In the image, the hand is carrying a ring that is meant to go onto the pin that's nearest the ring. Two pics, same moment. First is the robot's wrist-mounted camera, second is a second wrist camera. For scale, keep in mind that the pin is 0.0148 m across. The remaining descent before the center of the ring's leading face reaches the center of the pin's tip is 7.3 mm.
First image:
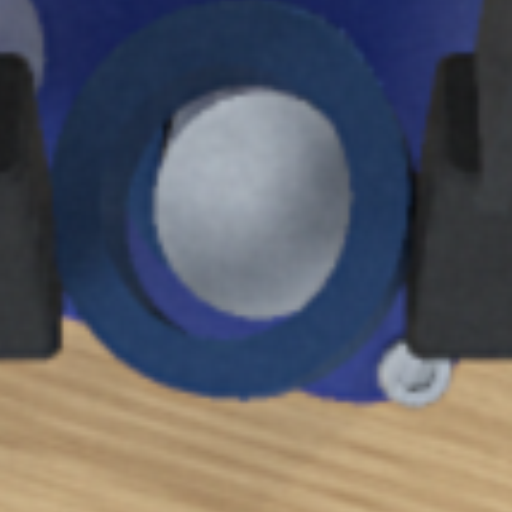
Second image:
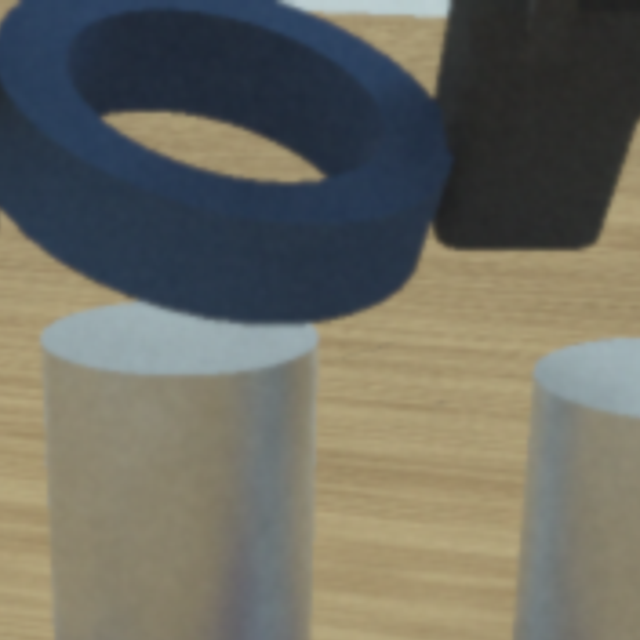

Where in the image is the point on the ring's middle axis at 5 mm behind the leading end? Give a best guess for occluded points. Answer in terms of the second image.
(224,104)

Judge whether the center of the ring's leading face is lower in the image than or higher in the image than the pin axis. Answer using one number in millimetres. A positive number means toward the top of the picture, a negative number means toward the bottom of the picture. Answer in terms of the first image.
0.6

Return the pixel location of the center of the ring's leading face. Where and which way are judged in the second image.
(202,195)

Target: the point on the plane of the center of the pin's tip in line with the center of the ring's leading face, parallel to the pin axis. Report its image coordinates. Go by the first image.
(242,200)

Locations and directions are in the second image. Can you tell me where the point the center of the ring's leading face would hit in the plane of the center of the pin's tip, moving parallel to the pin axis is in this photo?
(203,338)

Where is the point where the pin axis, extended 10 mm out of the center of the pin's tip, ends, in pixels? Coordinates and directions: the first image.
(262,235)

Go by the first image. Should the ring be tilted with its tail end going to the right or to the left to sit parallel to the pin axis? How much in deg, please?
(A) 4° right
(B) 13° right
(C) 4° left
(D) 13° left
B

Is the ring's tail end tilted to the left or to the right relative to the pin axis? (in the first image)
Left

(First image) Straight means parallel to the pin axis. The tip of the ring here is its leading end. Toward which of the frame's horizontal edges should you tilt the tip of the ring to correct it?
Toward the top edge

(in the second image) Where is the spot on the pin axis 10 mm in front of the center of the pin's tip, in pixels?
(177,138)

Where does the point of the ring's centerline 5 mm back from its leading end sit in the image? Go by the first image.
(226,206)

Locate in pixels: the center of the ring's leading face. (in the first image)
(243,218)

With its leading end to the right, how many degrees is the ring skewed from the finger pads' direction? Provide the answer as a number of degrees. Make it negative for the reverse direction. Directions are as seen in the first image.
13

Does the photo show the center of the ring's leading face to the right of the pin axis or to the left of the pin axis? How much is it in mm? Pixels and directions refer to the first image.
Left, 1.3 mm

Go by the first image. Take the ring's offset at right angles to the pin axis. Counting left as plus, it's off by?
1.3 mm

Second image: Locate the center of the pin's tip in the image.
(179,335)

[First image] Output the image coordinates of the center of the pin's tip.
(260,209)

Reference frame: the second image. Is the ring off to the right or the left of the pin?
It's off to the right.

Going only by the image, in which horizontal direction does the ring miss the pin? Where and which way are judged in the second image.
Rightward
